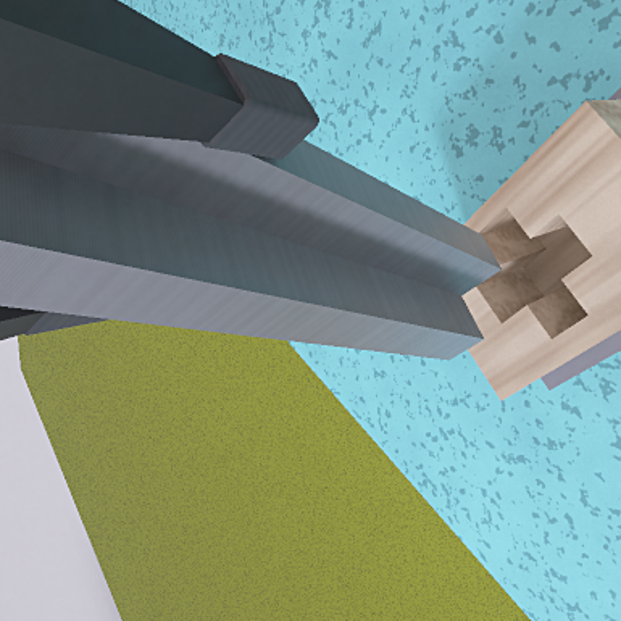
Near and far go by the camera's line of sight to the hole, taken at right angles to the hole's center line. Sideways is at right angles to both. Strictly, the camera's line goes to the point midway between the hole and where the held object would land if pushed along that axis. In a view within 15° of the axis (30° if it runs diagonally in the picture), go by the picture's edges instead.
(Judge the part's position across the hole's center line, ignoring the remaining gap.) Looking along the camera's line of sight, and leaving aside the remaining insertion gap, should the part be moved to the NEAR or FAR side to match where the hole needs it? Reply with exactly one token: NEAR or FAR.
NEAR
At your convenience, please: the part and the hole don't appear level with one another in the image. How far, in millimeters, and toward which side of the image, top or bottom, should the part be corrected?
Toward the bottom, 4.6 mm
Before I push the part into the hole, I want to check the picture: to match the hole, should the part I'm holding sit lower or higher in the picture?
lower
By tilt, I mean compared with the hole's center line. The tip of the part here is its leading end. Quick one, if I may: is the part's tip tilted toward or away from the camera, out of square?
Away
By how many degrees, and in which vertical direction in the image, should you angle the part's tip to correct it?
18° up
